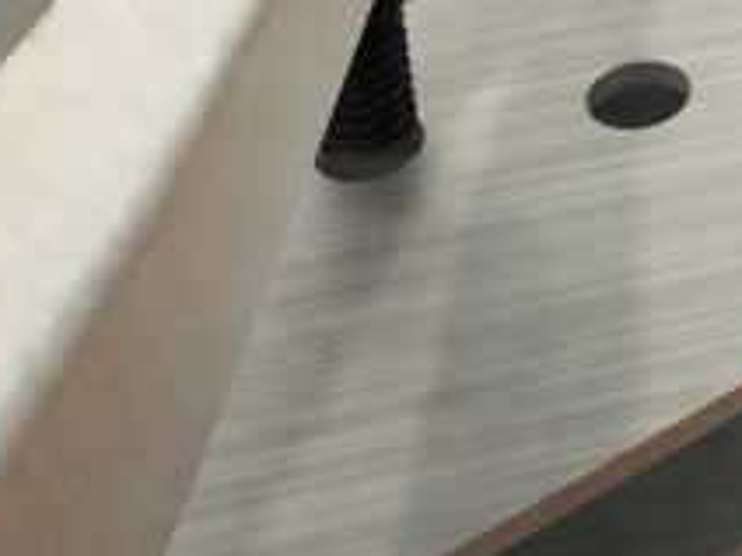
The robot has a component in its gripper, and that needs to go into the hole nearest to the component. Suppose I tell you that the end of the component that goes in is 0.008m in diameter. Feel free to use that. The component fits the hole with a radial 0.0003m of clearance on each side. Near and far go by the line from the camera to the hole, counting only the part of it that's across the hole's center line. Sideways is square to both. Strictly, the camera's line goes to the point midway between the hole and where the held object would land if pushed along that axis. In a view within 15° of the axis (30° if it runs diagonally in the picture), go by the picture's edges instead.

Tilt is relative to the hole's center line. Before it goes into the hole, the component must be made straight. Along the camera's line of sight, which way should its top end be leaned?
Toward the camera
